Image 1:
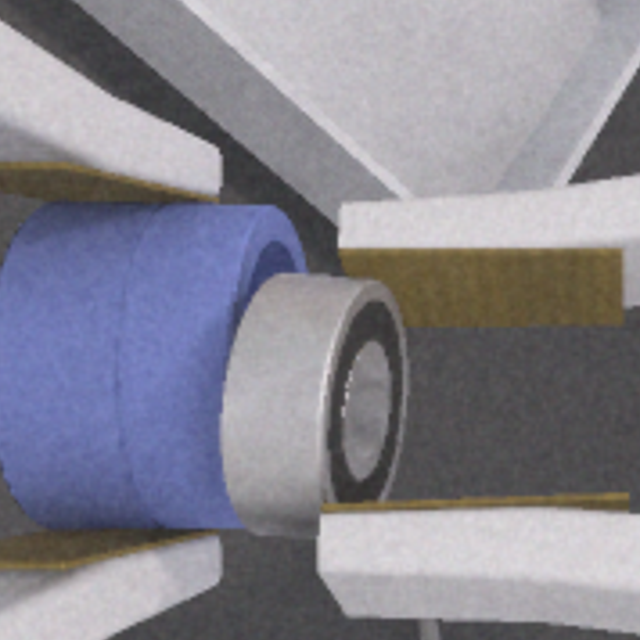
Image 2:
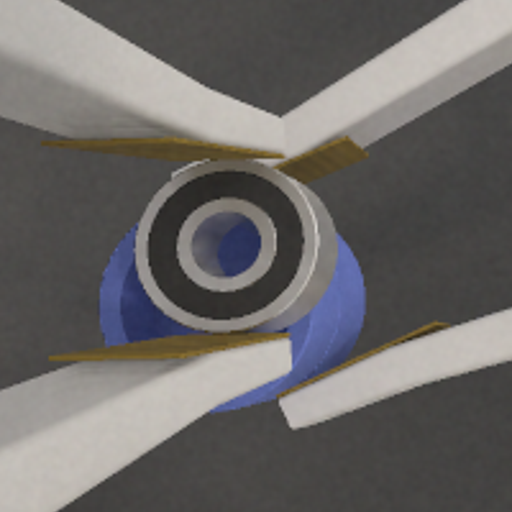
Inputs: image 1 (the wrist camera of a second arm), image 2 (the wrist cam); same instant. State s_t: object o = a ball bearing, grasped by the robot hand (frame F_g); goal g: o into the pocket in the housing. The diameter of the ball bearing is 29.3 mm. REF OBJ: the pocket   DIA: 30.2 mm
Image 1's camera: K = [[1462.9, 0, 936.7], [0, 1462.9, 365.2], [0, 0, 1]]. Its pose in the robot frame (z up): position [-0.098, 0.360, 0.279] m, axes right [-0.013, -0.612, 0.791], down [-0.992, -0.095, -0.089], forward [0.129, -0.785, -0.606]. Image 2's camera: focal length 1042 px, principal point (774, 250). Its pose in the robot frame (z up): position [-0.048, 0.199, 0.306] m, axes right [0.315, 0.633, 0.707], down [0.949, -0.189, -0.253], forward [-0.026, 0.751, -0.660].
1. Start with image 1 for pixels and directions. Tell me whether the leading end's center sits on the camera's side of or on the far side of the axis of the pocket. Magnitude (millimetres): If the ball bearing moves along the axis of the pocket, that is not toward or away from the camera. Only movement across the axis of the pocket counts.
Camera's side, 12.4 mm

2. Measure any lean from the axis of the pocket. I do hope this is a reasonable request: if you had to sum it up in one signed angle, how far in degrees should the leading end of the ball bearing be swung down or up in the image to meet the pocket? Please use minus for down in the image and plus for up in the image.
-4°

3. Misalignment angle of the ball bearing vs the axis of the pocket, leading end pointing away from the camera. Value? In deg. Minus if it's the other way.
+7

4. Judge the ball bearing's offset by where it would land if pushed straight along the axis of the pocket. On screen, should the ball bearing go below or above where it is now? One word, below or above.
above

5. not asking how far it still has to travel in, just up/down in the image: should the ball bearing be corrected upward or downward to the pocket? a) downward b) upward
b
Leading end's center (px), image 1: (278, 403)
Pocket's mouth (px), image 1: (277, 366)
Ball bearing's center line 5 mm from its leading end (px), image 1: (323, 406)
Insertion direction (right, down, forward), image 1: [-0.98, -0.01, -0.18]
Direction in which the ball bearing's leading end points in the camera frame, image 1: [-0.99, -0.08, -0.06]
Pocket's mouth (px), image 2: (205, 304)
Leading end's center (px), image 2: (251, 252)
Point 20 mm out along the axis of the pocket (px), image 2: (137, 308)
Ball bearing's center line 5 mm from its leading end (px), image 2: (238, 248)
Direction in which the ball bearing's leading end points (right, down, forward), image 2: [-0.08, 0.14, 0.99]
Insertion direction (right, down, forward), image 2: [-0.01, 0.03, 1.00]
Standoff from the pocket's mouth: 3.2 mm
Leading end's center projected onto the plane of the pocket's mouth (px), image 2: (260, 253)
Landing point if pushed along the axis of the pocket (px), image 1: (247, 403)

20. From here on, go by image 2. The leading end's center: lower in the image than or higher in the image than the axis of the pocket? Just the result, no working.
Higher

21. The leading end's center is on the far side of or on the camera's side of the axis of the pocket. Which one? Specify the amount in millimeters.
Camera's side, 9.5 mm
